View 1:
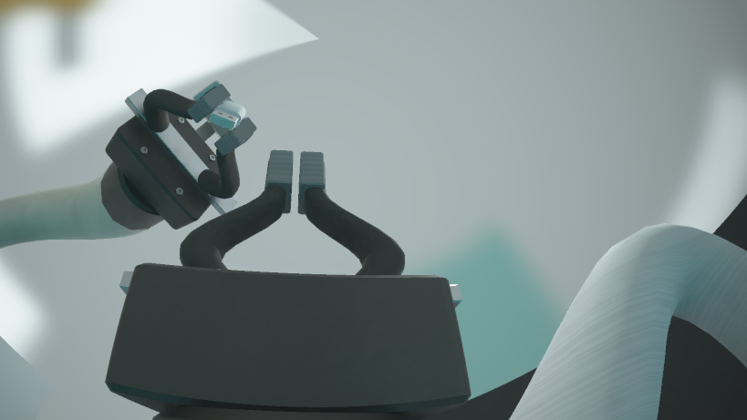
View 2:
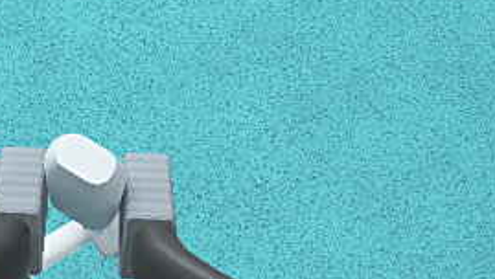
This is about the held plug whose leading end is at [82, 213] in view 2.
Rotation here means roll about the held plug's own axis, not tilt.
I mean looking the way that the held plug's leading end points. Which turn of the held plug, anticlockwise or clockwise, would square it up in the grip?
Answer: anticlockwise

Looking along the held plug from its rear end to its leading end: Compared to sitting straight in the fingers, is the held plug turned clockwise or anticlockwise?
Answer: clockwise

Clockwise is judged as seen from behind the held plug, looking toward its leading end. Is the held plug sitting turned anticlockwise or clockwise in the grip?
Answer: clockwise
